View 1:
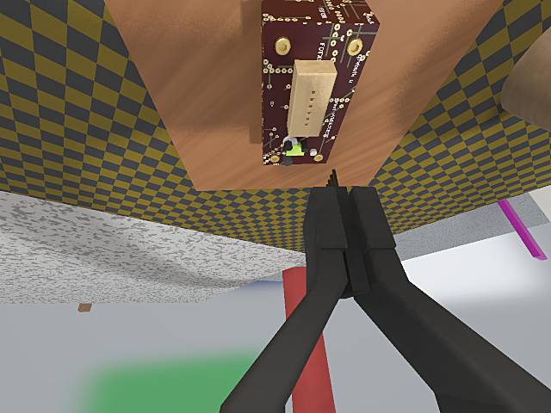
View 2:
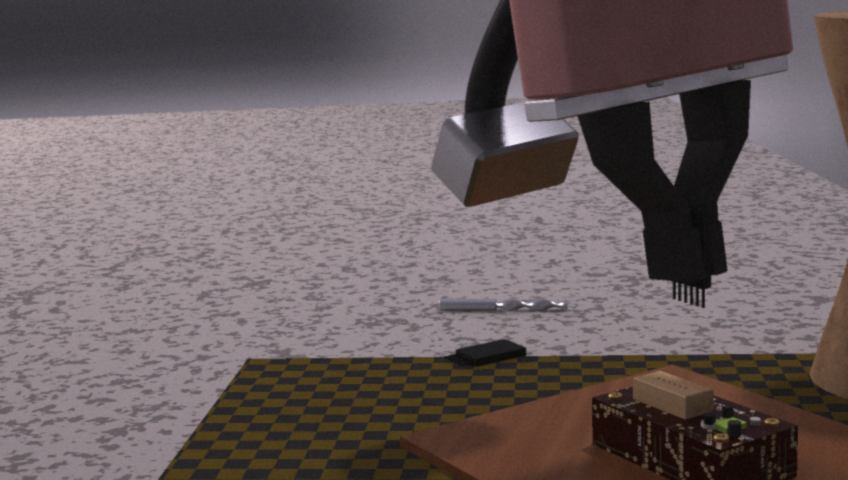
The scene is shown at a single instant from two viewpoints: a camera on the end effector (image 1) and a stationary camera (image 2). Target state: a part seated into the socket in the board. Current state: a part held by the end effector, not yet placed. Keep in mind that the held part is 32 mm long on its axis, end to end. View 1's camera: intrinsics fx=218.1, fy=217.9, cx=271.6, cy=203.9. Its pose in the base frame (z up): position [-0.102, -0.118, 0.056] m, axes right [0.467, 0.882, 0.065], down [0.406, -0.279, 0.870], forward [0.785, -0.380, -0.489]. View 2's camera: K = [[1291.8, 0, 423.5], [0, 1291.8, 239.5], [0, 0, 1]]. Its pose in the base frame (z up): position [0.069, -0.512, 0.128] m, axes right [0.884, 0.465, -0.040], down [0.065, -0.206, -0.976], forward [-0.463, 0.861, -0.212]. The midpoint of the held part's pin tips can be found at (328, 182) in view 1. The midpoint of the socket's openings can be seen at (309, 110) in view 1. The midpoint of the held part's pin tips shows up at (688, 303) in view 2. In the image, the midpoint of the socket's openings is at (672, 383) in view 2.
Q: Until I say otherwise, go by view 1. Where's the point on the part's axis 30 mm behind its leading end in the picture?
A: (347, 288)
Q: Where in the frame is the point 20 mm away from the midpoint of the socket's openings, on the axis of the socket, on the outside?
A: (319, 154)
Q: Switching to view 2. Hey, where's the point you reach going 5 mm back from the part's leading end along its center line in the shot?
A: (688, 288)
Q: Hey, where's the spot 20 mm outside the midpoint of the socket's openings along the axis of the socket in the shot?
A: (672, 323)
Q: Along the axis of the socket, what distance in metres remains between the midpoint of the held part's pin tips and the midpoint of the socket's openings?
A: 0.0271 m
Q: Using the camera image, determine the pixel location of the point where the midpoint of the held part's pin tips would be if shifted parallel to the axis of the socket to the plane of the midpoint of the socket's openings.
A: (688, 385)
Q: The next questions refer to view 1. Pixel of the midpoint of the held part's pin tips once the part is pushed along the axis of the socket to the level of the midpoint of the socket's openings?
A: (313, 121)
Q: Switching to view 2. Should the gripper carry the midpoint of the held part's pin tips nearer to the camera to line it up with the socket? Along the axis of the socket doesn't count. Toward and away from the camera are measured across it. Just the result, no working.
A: No
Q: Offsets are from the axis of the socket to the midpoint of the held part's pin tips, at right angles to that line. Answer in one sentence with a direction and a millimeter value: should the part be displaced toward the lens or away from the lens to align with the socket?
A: It should be displaced 1.8 mm away from the lens.
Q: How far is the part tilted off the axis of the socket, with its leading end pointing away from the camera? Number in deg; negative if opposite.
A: +2
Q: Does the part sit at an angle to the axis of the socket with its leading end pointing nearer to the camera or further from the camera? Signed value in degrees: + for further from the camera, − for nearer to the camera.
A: +2
